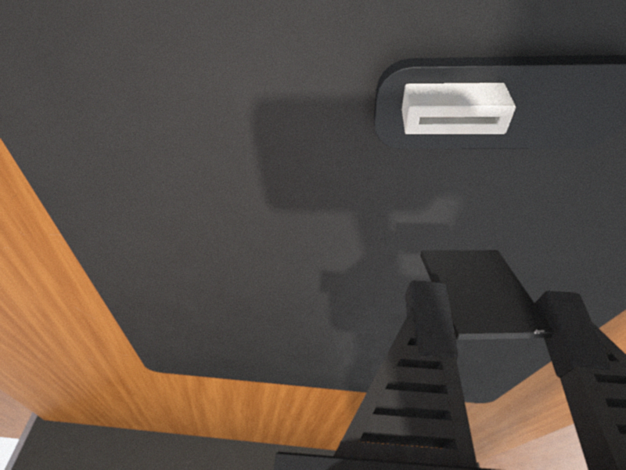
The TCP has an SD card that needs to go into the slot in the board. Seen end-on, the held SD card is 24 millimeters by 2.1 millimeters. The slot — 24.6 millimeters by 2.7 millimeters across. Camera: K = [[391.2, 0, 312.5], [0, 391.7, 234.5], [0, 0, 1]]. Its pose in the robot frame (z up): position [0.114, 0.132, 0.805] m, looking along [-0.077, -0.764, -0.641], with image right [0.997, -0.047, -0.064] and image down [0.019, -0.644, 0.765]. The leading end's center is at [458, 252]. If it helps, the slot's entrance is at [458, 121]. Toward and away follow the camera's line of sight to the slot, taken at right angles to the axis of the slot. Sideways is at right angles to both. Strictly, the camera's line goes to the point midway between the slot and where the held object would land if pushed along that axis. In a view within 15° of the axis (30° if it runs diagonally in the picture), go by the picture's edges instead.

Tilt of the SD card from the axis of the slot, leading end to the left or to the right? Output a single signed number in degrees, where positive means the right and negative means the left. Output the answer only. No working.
-12

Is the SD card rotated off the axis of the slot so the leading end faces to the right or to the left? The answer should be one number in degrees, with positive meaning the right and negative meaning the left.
-12

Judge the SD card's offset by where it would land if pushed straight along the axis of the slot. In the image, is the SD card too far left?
Yes

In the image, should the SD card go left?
No

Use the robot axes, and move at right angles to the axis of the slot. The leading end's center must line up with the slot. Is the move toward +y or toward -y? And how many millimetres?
23.5 mm +y

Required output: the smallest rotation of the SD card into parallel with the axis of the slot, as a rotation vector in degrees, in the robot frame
[13, -8, 0]

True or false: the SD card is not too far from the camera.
False

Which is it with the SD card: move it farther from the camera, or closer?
Move it closer to the camera, 21.6 mm.

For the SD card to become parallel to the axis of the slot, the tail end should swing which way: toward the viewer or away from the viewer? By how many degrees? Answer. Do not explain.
9 degrees away

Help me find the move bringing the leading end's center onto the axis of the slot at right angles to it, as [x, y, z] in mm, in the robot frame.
[0.3, 23.5, 0.0]

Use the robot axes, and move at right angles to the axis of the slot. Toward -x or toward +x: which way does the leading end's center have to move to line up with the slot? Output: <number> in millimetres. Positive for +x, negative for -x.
0.3

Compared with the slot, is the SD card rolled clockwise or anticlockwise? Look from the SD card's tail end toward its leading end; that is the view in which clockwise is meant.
Clockwise

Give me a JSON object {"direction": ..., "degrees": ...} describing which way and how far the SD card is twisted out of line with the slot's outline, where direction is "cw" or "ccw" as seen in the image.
{"direction": "cw", "degrees": 5}
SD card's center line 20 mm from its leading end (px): [485, 300]
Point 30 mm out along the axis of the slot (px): [478, 185]
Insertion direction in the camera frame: [0.06, -0.76, 0.64]
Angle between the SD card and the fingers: 15 degrees
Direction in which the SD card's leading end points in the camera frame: [-0.06, -0.60, 0.80]
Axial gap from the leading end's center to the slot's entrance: 34.4 mm
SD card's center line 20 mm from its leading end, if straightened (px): [471, 310]
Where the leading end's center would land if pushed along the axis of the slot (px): [442, 177]
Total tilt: 15 degrees
